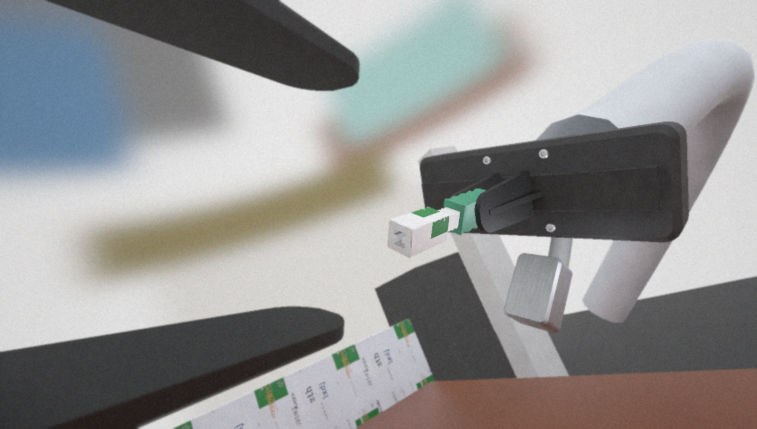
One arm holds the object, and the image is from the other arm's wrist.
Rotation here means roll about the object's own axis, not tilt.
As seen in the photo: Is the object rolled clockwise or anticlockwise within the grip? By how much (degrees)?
17.4° clockwise

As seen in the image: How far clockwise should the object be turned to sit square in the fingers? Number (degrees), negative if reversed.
-17.4
